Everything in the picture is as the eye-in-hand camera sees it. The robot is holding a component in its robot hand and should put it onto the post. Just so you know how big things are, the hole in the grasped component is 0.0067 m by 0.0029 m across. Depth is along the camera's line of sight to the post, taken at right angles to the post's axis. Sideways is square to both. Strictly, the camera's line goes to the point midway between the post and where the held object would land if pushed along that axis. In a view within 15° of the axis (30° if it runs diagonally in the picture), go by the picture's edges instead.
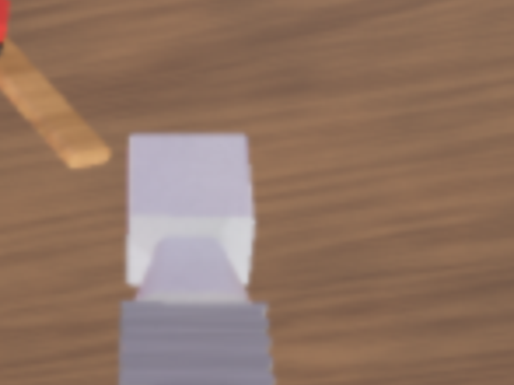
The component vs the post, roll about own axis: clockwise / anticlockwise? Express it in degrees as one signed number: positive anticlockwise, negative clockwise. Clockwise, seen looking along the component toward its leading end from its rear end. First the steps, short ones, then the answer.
Across its leading end, its midline runs from (127, 167) to (243, 168)
Matched to the post, that would run from (129, 156) to (240, 179)
So it's rolled about 14° anticlockwise
So: 14

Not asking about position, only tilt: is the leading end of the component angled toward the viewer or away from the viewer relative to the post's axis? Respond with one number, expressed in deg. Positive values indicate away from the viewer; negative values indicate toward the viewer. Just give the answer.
25

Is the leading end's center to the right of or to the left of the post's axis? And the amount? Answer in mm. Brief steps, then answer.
Leading end at (185, 168), post at (92, 160)
Gap along the axis ≈ 7.3 mm
Pushed straight on, it lands at (151, 132)
Its miss has a component of 63.2 px to the right
Scale that way ≈ 8.42 px/mm
Offset = 63.2 / 8.42 = 7.5 mm
So: 7.5 mm right

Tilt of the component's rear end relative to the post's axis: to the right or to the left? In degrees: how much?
24° left

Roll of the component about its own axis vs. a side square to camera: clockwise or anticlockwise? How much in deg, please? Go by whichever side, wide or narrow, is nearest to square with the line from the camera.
5° clockwise
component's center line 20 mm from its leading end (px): (190, 278)
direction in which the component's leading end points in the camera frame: [0.04, -0.74, 0.67]
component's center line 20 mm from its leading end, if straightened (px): (286, 273)
